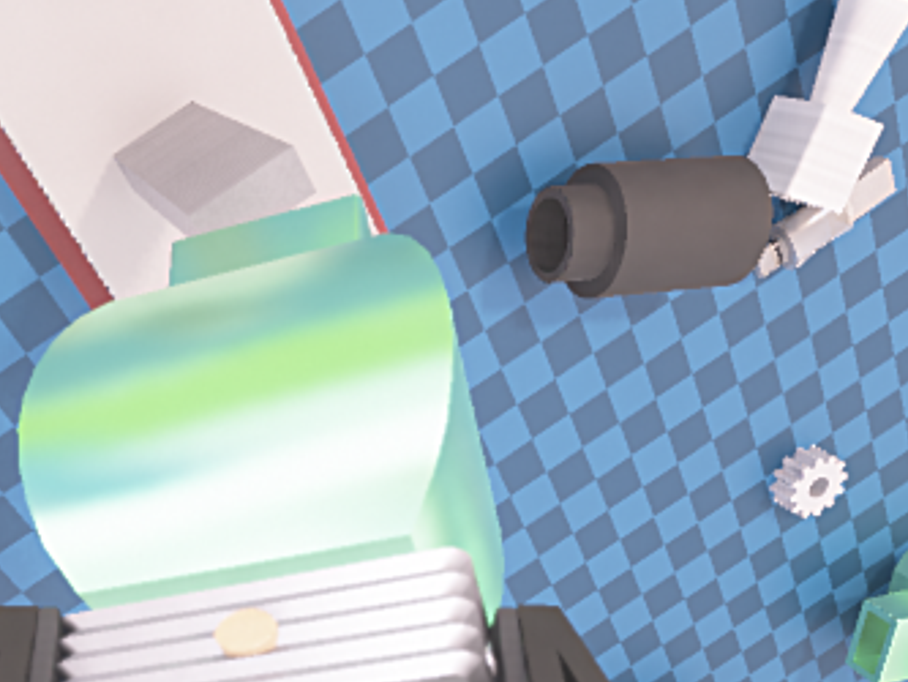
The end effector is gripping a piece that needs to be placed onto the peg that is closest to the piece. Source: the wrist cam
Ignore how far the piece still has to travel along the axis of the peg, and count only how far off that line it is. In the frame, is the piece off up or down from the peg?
down

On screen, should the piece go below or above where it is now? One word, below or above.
above

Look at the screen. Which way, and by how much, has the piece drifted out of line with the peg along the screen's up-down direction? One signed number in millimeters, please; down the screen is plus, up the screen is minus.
+3.4 mm

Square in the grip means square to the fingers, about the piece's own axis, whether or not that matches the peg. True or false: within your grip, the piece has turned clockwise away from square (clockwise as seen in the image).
False

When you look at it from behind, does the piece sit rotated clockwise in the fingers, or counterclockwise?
counterclockwise

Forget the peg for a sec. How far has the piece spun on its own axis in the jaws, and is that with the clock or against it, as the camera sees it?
17 degrees against the clock

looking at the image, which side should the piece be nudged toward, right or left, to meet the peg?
right

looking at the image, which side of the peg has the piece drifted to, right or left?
left

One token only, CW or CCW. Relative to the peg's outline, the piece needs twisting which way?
CCW

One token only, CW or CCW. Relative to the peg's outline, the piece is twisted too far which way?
CW

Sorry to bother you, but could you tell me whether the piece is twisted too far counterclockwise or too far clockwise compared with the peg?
Clockwise

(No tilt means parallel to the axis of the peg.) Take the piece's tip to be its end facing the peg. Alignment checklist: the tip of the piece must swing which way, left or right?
left

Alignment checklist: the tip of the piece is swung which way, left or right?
right

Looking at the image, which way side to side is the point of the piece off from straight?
Right

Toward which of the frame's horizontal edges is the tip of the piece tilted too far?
Toward the top edge

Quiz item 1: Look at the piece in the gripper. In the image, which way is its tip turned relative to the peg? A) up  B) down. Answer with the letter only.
A
